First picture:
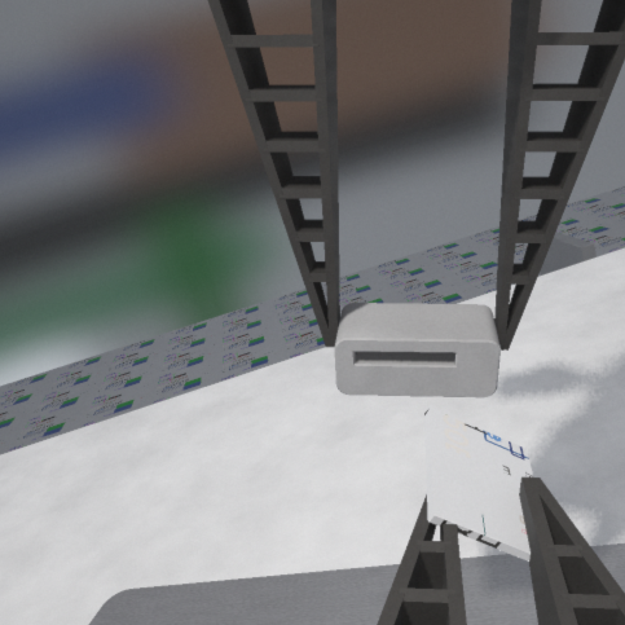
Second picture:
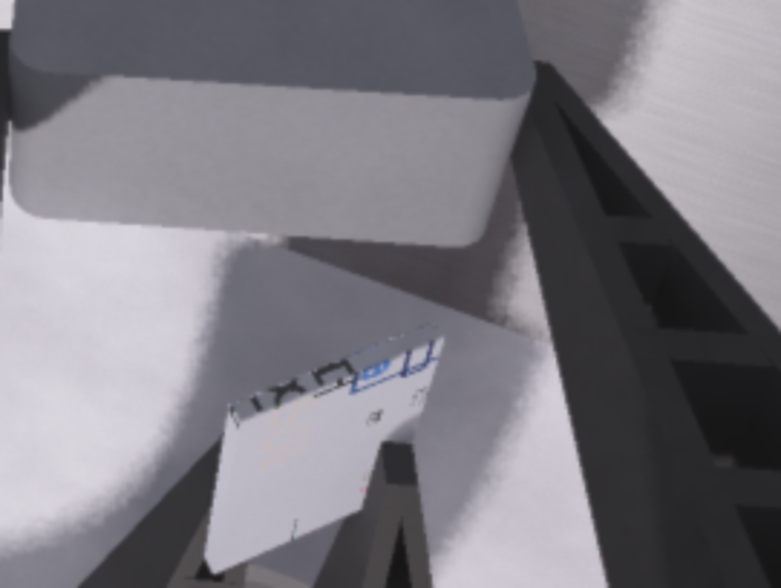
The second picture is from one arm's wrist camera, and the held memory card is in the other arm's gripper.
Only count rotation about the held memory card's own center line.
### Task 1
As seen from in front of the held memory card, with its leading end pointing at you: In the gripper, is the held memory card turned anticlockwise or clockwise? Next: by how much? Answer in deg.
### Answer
27° anticlockwise
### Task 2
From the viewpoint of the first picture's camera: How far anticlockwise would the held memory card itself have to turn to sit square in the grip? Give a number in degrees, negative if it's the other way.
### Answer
27
